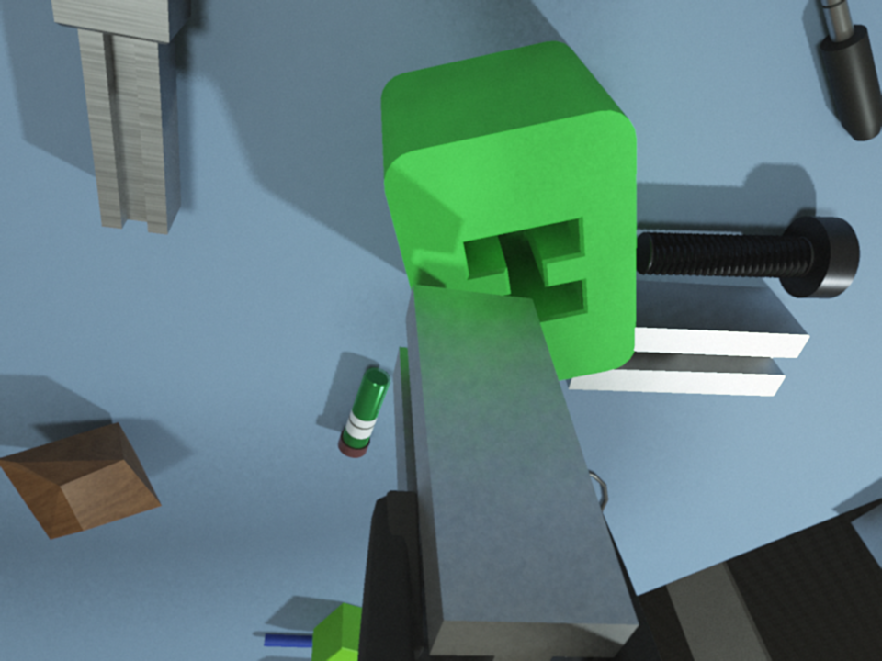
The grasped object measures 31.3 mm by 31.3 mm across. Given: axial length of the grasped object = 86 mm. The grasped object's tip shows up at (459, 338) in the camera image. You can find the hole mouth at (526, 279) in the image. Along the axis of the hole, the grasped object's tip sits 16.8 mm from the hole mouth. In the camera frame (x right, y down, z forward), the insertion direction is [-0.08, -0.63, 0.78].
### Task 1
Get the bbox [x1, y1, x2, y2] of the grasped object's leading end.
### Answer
[394, 285, 528, 385]
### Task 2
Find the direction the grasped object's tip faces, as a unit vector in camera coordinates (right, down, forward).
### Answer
[-0.08, -0.63, 0.78]
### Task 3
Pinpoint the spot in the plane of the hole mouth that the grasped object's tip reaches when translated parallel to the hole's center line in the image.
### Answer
(453, 301)
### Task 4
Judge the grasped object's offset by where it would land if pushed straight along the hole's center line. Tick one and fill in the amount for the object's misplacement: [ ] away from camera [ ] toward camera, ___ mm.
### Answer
Away from camera, 1 mm
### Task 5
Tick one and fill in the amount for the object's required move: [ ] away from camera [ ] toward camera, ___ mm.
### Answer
Toward camera, 1 mm
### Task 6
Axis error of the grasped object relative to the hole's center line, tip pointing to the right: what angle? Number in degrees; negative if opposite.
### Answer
0
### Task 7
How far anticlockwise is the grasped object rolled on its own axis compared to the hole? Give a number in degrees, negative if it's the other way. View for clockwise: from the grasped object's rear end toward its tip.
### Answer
-22
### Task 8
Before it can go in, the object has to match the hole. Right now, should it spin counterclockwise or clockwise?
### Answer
counterclockwise
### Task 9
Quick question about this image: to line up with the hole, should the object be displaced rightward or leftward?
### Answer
It should be displaced rightward.
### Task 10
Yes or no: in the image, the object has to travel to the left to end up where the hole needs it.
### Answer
No
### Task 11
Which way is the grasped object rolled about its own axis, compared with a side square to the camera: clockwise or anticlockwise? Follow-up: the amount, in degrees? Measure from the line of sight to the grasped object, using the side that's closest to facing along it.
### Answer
20 degrees clockwise
